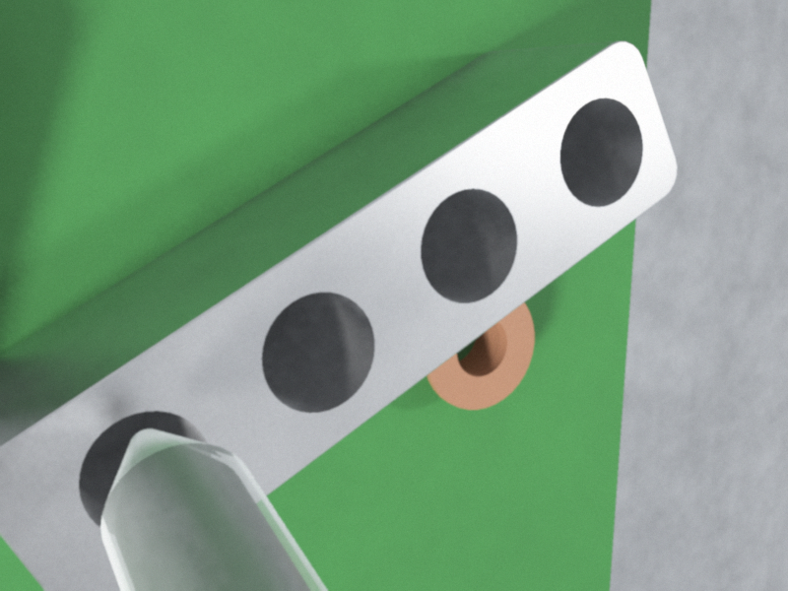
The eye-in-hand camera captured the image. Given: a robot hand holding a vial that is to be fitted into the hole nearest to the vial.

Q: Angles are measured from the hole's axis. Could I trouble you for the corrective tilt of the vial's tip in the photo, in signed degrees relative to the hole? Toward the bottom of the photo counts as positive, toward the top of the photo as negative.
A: +11°

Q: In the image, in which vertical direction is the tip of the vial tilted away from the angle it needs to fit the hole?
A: Up

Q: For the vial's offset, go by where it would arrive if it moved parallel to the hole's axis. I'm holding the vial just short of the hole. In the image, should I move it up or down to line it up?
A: down

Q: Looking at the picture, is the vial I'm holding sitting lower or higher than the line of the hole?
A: higher

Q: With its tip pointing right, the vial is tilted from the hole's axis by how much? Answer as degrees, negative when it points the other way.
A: 1

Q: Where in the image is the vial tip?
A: [146, 444]

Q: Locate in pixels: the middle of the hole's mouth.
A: [147, 475]

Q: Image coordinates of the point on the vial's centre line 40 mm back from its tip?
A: [210, 570]

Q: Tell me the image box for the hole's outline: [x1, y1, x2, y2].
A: [79, 410, 211, 538]

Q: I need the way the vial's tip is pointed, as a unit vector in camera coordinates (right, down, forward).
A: [-0.45, -0.35, 0.82]

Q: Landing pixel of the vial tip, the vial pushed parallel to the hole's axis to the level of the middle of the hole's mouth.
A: [131, 426]

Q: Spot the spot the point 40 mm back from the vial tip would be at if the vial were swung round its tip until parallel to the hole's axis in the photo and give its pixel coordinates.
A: [215, 526]
